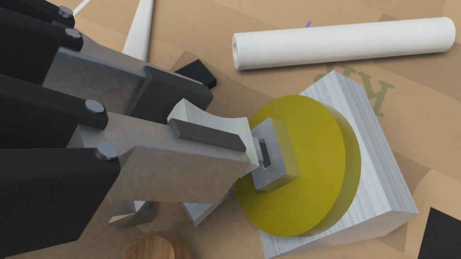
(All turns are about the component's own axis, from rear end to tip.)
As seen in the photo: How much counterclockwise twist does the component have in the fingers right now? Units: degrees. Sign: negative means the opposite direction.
-19
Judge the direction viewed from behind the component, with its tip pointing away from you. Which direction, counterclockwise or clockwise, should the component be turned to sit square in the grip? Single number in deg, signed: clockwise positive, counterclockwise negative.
-19
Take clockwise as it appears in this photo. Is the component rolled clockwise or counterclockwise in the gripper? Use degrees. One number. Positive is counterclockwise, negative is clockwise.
-19
